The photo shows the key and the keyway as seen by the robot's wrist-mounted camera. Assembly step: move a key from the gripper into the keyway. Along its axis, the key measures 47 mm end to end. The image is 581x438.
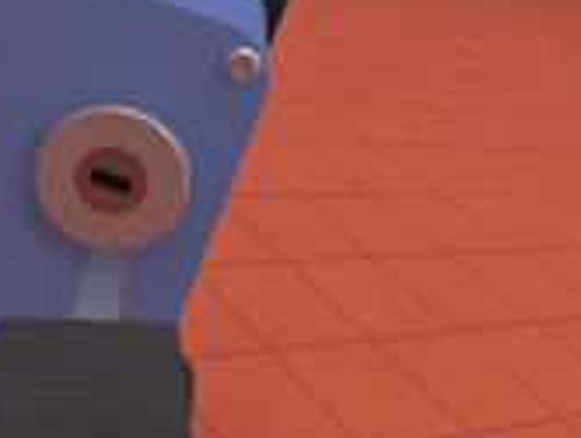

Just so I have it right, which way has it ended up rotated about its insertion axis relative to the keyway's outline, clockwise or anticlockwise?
Anticlockwise
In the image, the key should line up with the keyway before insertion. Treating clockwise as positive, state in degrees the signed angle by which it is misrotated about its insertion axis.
-13°
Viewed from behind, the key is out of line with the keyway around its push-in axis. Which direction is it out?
Counterclockwise
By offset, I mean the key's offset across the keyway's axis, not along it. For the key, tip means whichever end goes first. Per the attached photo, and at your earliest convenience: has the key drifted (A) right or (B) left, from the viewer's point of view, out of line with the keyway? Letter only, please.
A
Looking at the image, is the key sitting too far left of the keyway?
No
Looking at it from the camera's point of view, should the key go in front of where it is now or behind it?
behind
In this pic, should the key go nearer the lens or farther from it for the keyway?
Farther
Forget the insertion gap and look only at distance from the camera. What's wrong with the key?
Too close to the camera.
